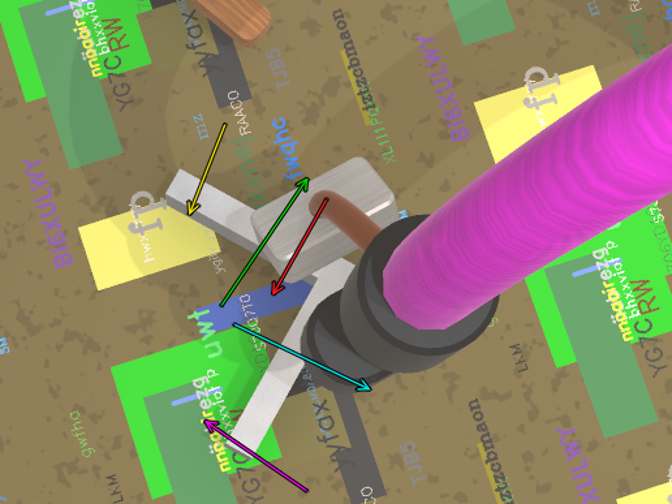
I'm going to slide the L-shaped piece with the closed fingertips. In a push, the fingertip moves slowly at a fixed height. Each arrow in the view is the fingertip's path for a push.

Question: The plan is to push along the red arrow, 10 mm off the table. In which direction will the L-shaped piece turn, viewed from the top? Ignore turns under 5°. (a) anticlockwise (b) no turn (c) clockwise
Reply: b

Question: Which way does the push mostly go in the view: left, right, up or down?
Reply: down

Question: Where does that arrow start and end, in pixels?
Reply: From (326, 199) to (273, 293)
